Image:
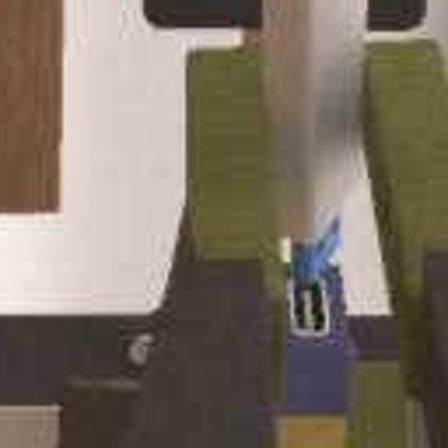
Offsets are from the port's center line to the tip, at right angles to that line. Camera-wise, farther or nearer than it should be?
Nearer

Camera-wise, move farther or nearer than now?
Farther

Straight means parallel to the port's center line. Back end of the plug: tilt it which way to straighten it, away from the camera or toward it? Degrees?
Away from the camera, 3°

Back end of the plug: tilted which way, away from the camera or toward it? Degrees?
Toward the camera, 3°

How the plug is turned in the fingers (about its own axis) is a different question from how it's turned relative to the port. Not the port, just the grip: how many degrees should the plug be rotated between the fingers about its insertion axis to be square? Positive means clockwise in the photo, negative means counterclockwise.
-30°

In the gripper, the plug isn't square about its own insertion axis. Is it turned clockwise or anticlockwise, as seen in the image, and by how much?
clockwise, 30°

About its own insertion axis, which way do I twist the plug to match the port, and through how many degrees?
Counterclockwise, through 30 degrees.

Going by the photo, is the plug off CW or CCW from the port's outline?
It's off 30° CW.

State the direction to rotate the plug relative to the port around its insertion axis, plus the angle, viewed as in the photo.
counterclockwise, 30°

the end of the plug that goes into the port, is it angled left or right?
right

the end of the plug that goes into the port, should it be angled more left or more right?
left
